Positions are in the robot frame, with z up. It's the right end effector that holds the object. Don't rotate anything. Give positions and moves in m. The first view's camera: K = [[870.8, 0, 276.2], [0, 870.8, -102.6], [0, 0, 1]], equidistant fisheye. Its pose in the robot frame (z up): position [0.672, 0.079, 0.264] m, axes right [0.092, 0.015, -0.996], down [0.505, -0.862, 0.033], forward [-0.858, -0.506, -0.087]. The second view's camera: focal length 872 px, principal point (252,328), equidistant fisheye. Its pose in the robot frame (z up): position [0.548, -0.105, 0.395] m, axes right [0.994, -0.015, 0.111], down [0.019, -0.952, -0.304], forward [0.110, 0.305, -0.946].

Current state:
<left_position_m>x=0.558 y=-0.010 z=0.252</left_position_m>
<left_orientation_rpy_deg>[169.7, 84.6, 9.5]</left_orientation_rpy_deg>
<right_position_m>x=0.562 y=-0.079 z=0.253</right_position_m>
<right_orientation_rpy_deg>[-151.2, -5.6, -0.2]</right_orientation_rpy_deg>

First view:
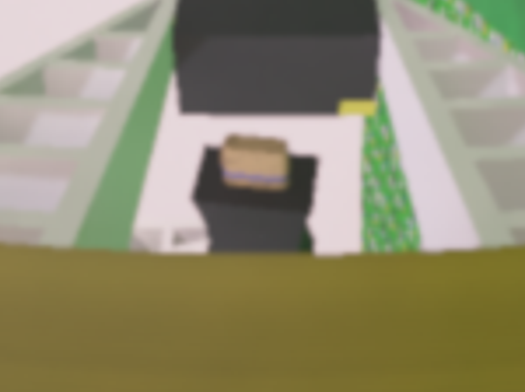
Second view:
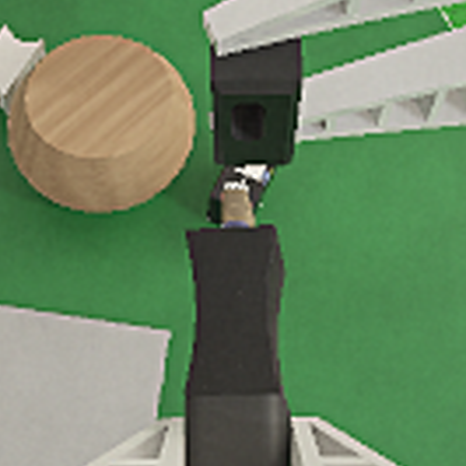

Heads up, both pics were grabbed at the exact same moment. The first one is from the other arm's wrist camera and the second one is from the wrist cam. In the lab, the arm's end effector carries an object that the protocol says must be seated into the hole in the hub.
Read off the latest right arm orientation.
[-151.2, -5.6, -0.2]
